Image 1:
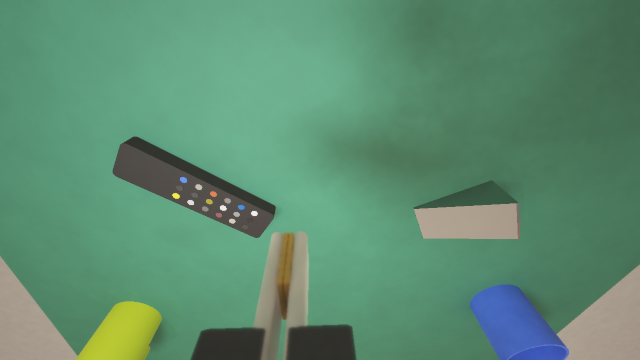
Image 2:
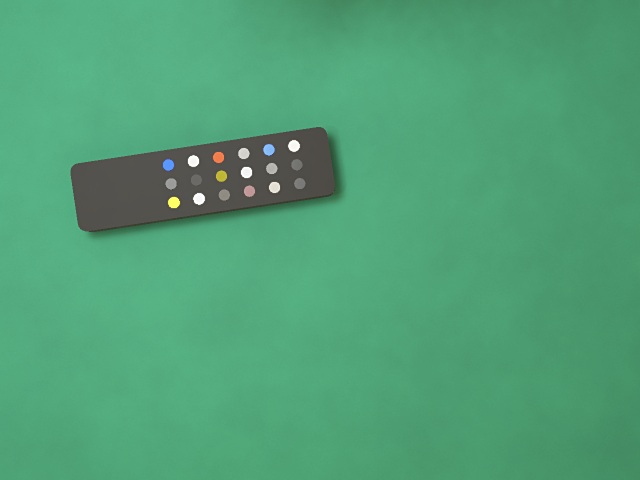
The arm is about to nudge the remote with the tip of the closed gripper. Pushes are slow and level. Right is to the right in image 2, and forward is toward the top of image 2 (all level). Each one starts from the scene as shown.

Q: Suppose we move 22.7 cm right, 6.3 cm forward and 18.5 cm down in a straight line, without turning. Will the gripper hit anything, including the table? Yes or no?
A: Yes

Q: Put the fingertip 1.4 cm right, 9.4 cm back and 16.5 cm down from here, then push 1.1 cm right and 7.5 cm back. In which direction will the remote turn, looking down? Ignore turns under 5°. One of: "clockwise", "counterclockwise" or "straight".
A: clockwise

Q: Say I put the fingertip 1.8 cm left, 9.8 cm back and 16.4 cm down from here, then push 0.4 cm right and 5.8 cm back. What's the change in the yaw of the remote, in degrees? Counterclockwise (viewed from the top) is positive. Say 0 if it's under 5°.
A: -29
